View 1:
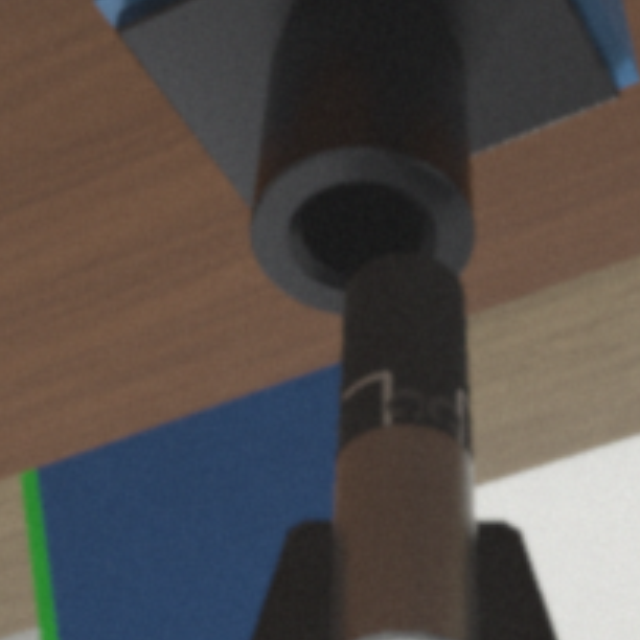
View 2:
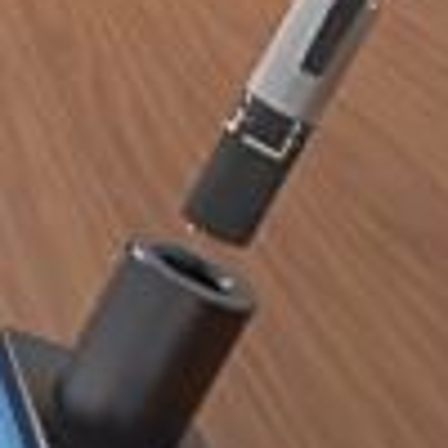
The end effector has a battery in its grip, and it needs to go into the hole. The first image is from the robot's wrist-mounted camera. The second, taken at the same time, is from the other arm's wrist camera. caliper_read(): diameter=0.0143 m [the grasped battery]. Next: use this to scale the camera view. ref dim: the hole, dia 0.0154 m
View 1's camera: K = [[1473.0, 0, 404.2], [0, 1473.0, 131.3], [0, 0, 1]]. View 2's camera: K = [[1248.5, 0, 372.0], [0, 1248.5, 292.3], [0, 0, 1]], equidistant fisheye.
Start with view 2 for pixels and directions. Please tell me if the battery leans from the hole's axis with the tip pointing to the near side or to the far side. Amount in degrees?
0°
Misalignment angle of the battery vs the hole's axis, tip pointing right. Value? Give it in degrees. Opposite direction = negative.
0
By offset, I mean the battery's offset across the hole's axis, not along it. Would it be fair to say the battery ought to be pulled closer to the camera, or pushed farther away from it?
pushed
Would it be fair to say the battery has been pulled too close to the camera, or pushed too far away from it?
pulled
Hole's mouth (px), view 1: x=362, y=238
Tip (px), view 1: x=404, y=296
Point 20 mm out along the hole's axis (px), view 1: x=358, y=358
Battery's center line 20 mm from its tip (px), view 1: x=404, y=427
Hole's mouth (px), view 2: x=195, y=269
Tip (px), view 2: x=213, y=229
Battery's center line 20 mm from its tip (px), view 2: x=265, y=135
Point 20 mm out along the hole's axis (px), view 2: x=245, y=177
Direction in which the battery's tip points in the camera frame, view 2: [-0.50, 0.84, 0.21]
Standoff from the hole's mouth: 10 mm
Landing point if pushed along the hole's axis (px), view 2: x=189, y=274
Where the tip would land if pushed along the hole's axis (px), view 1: x=404, y=242
